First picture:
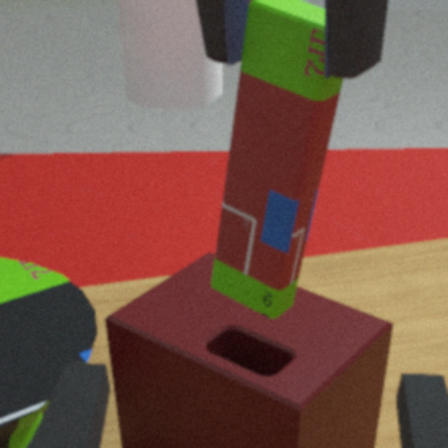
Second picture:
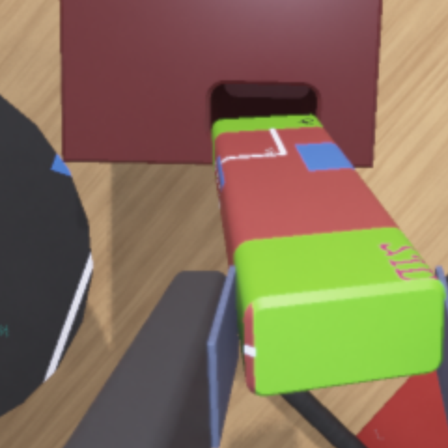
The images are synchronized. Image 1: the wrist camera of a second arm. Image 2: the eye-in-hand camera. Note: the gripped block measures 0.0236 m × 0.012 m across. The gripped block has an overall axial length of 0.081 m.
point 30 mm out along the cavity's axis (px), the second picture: (259, 154)
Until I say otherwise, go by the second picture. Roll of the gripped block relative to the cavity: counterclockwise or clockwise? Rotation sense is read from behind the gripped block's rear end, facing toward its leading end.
counterclockwise
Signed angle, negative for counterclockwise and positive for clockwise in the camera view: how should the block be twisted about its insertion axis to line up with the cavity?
3°
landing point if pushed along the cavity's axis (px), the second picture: (267, 117)
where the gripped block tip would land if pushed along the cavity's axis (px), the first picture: (250, 351)
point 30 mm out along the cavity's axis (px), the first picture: (249, 265)
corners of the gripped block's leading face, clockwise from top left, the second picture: (215, 123), (313, 117), (314, 161), (217, 168)
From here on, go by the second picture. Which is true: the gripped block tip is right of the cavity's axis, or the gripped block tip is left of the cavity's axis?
right
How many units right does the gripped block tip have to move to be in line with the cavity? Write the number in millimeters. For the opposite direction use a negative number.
-1.2
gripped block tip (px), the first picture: (251, 296)
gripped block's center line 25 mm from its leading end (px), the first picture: (264, 222)
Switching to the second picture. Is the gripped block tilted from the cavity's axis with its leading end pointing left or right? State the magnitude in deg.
8° left
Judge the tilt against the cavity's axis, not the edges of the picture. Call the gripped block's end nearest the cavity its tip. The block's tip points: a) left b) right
a
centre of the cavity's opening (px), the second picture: (263, 115)
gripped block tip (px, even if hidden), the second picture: (265, 142)
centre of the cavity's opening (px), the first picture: (248, 349)
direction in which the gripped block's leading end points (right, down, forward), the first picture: [-0.13, 0.73, 0.67]
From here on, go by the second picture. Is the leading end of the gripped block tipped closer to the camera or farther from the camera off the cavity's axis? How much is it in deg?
3° farther
